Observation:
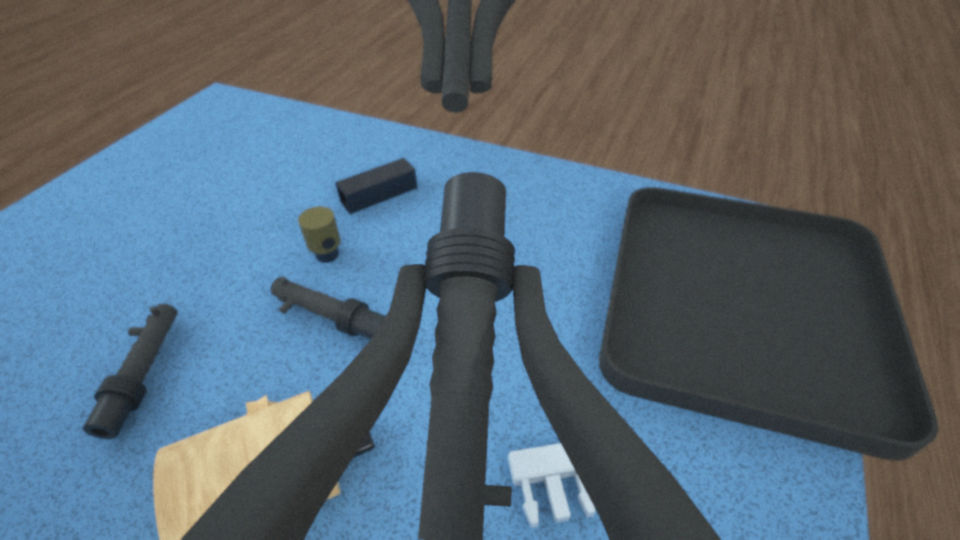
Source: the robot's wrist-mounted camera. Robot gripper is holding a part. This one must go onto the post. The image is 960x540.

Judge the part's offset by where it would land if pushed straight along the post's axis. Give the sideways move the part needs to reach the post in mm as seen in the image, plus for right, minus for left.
-6.4 mm

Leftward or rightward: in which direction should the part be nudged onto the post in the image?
Leftward

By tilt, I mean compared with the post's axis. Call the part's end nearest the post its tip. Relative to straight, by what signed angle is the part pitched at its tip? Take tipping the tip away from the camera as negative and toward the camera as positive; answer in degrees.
+2°

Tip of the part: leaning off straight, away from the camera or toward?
Toward

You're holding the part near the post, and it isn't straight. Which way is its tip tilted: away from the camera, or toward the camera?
toward

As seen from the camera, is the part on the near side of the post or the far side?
far

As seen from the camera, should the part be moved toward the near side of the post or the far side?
near

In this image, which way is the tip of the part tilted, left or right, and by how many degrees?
Right, 2 degrees
